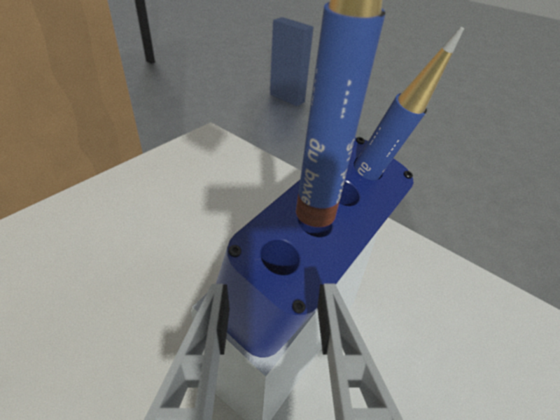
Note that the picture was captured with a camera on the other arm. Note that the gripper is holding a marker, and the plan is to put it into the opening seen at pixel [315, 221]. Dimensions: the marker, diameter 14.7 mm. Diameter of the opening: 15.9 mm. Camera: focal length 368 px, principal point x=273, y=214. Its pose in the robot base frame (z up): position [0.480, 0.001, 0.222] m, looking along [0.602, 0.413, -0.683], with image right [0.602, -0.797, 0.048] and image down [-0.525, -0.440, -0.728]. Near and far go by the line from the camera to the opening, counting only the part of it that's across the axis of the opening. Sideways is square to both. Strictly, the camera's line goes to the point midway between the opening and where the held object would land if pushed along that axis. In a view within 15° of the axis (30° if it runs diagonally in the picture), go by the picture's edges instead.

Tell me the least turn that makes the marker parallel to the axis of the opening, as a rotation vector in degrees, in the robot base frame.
[14, 1, 0]
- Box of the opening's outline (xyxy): [298, 206, 332, 236]
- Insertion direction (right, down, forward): [-0.26, 0.59, 0.77]

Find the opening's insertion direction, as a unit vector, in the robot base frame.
[0.00, 0.27, -0.96]
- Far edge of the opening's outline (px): x=322, y=209
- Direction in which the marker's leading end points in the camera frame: [-0.06, 0.71, 0.70]

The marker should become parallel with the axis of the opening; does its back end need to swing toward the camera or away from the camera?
Toward
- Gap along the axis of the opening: 18.5 mm

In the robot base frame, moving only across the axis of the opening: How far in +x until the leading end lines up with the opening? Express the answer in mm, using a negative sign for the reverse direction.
13.9

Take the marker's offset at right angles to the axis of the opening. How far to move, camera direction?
13.8 mm away from the camera.

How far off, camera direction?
13.8 mm too close to the camera.
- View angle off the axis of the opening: 42 degrees
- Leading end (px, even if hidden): x=315, y=214

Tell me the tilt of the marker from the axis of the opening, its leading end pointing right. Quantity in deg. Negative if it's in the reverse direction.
14

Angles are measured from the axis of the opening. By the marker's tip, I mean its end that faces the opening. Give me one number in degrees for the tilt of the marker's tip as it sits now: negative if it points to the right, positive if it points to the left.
-14°
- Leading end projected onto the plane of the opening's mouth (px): x=299, y=241
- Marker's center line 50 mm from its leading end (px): x=339, y=85
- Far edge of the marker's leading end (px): x=321, y=204
